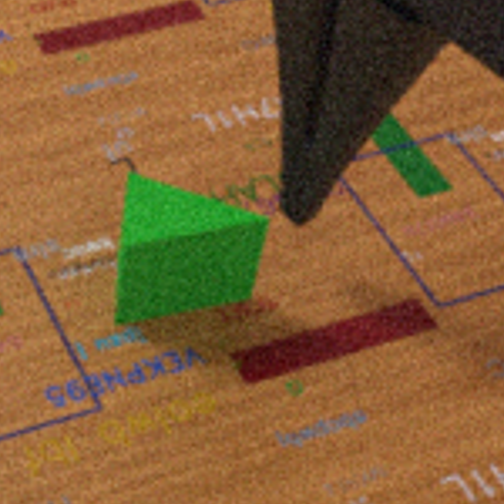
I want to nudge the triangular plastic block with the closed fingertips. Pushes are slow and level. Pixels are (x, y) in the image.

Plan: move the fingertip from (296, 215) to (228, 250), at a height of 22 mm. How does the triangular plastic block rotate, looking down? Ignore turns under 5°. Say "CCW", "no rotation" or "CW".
CW
